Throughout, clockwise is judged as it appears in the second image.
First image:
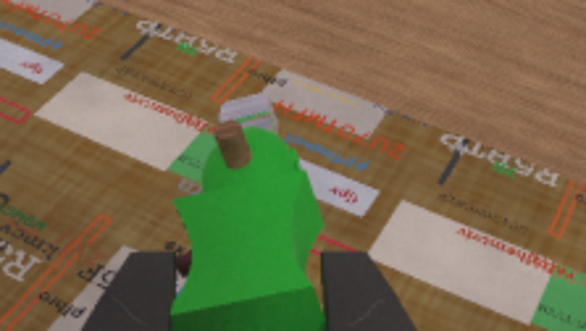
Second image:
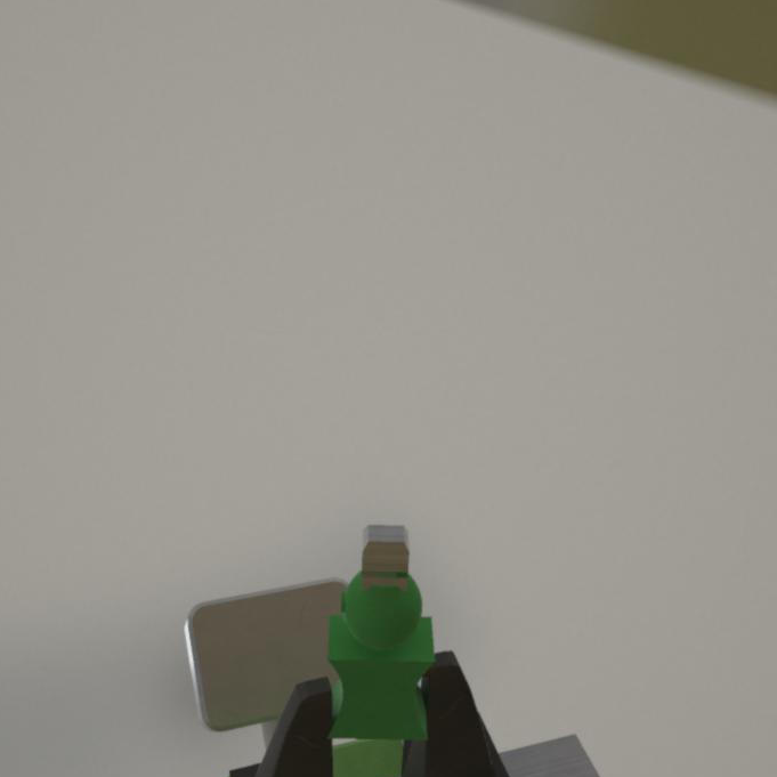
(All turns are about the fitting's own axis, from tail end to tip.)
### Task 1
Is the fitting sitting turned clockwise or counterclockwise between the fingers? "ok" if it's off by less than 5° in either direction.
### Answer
clockwise
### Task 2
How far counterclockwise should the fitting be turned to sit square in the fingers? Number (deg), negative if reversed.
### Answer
17
